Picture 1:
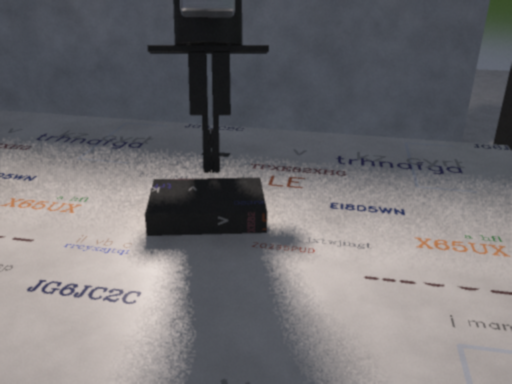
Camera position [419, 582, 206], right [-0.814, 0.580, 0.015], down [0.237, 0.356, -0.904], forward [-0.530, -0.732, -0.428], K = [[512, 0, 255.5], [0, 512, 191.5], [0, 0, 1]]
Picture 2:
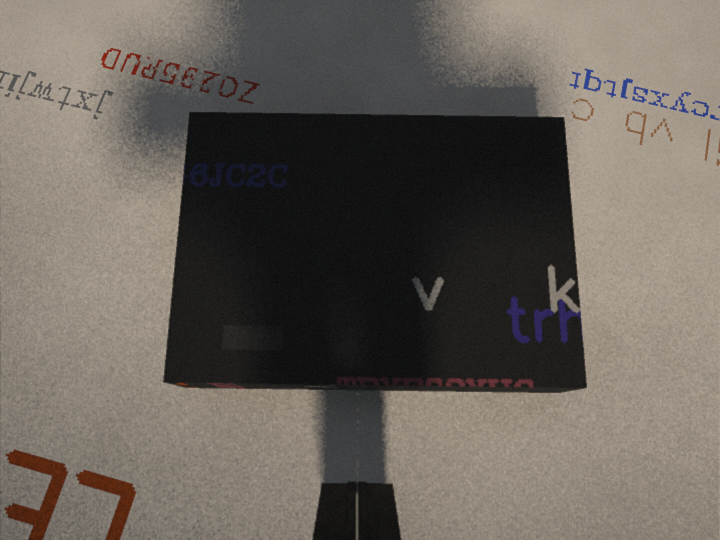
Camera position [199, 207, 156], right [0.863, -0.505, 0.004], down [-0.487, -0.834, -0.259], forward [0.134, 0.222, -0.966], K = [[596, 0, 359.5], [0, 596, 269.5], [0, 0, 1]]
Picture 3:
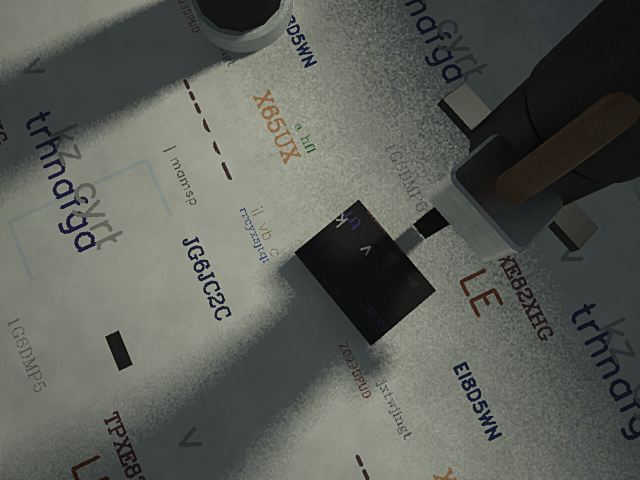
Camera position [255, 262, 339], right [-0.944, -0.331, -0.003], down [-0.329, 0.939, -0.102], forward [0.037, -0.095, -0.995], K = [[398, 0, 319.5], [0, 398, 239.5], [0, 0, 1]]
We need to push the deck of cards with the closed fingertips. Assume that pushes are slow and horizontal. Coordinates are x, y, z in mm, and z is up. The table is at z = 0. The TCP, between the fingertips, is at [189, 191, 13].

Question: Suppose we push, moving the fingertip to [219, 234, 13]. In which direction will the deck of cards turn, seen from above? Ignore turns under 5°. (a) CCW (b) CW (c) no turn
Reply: c
